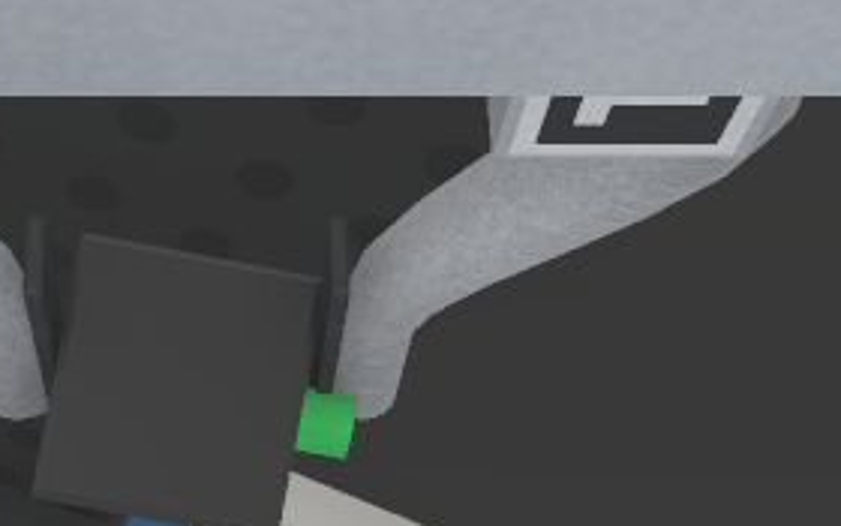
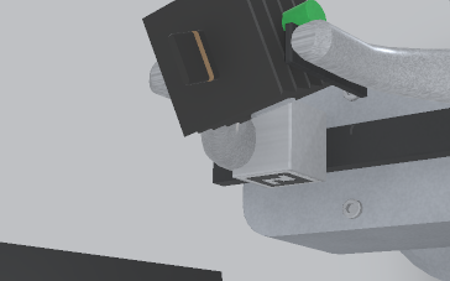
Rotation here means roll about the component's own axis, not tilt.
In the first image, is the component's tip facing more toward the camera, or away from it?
away

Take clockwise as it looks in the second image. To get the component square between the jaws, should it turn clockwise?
yes
